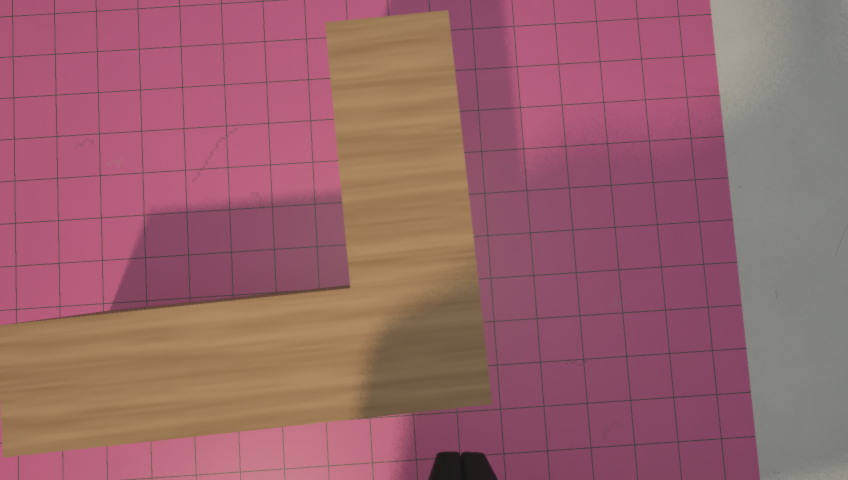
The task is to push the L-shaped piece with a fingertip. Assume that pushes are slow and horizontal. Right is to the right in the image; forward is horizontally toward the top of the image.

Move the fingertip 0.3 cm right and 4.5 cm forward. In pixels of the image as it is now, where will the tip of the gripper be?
[471, 276]

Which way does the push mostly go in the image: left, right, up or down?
up

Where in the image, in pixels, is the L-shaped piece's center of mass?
[320, 281]

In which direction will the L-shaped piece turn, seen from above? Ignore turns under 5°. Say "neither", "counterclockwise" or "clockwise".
counterclockwise
